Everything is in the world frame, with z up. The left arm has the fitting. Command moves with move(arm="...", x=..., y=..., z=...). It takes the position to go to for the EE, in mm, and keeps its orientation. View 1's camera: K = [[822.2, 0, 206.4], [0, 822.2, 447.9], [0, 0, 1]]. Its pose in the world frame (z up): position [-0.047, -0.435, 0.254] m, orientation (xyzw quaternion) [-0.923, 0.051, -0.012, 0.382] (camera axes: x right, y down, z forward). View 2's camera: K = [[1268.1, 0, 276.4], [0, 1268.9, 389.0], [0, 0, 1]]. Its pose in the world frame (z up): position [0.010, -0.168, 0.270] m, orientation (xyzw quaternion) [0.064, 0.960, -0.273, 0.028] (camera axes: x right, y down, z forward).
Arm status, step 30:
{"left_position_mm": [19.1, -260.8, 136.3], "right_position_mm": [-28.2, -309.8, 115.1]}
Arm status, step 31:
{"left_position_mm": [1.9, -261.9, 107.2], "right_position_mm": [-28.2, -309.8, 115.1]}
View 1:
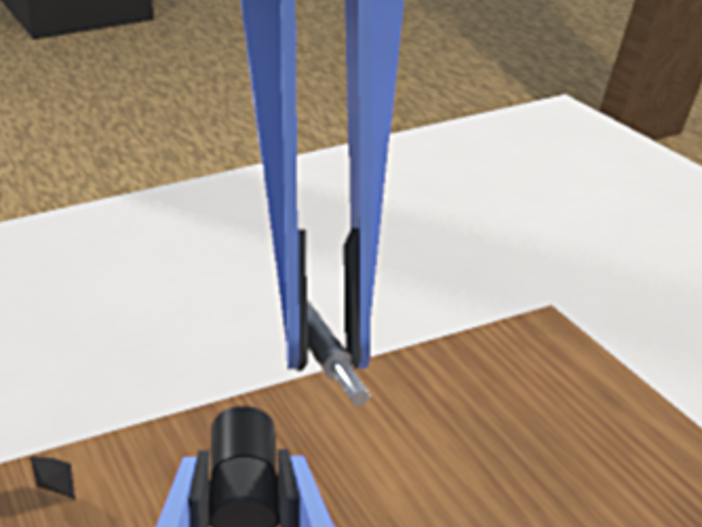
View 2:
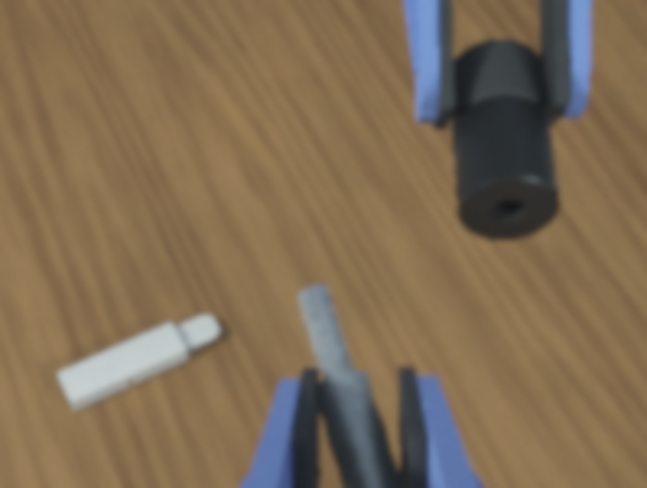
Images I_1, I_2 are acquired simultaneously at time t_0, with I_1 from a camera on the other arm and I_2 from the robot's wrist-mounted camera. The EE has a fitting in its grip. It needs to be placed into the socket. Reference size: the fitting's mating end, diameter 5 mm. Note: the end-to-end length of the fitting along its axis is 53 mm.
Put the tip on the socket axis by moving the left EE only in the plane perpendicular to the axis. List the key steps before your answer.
Now at [1.9, -261.9, 107.2]
Move by [-30.1, 3.8, 1.5]
x: 1.9 - 30.1 = -28.2
y: -261.9 + 3.8 = -258.1
z: 107.2 + 1.5 = 108.7
Answer: move(arm="left", x=-28.2, y=-258.1, z=108.7)
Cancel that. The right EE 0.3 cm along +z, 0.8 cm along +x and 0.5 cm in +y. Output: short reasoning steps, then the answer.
Now at [-28.2, -309.8, 115.1]
Move by [8.0, 5.0, 3.0]
x: -28.2 + 8.0 = -20.2
y: -309.8 + 5.0 = -304.8
z: 115.1 + 3.0 = 118.1
Answer: move(arm="right", x=-20.2, y=-304.8, z=118.1)
